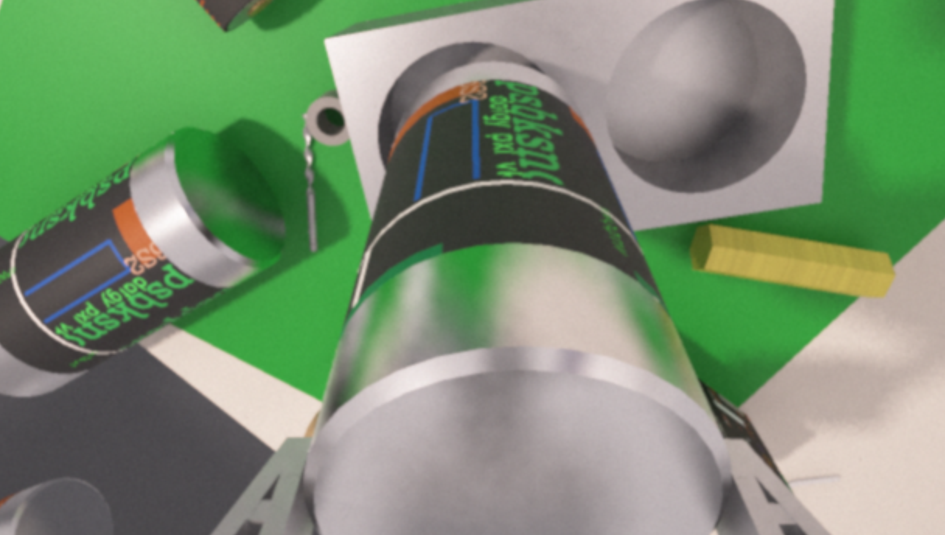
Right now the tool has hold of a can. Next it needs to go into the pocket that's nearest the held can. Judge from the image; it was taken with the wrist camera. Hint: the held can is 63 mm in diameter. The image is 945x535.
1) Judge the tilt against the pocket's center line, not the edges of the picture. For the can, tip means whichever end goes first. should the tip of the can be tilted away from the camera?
yes
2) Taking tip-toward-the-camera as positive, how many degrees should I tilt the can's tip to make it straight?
-7 degrees
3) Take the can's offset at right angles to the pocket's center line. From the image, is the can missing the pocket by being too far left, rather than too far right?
No
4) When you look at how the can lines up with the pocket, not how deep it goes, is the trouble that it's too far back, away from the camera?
Yes
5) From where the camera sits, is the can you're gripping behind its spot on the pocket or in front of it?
Behind
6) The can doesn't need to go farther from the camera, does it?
No, it doesn't.
